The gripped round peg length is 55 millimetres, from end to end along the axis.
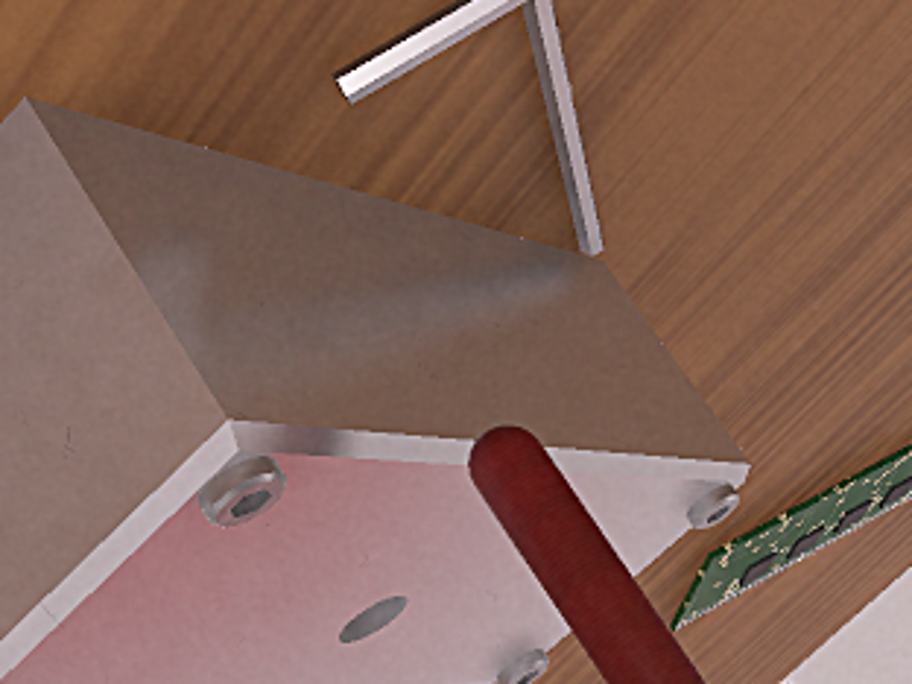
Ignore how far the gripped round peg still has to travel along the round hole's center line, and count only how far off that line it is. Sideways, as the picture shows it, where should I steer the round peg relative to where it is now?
Further left
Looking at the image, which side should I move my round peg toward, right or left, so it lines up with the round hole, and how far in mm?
Left, 18 mm
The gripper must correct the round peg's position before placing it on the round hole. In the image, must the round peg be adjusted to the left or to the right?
To the left
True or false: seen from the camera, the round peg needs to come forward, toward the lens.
False
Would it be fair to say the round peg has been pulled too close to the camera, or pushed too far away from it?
pulled
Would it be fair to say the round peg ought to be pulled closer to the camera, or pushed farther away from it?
pushed
